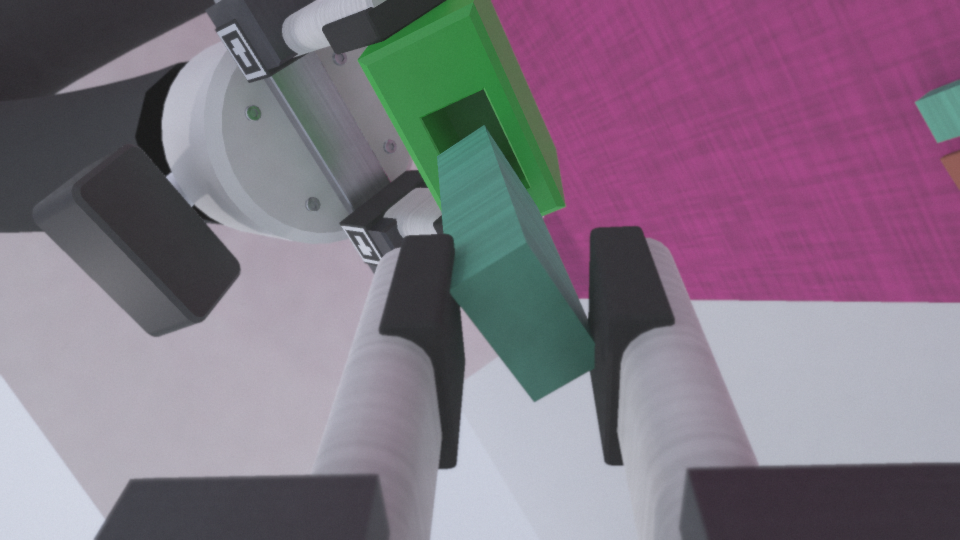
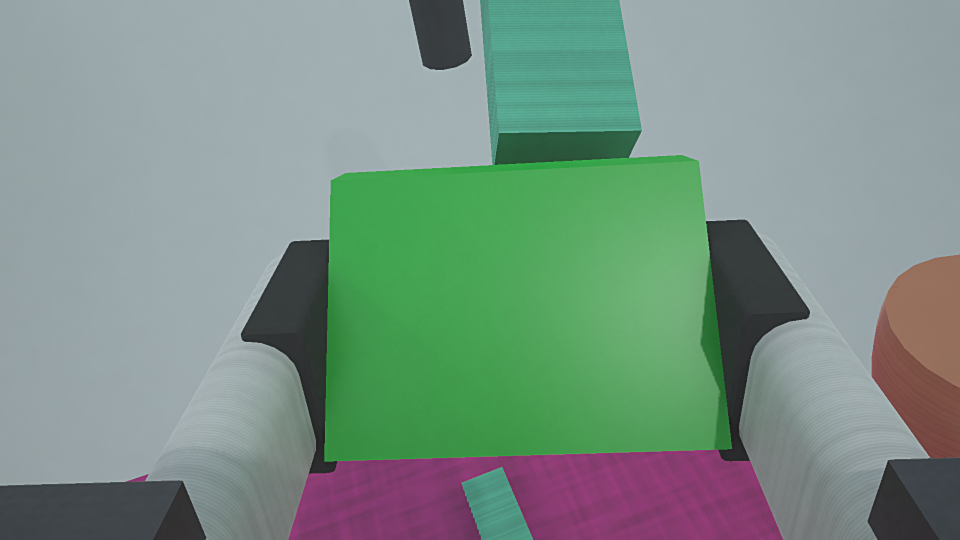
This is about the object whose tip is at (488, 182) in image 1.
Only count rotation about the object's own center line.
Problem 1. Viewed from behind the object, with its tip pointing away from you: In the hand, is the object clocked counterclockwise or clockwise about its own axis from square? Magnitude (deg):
29 degrees counterclockwise

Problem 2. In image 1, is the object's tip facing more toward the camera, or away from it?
Away

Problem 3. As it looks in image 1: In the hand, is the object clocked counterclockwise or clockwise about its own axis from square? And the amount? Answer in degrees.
29 degrees counterclockwise

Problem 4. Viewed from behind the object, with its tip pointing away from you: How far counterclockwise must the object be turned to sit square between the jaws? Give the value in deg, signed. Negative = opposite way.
-29

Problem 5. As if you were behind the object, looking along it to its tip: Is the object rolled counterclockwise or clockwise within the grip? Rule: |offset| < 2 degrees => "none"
Counterclockwise
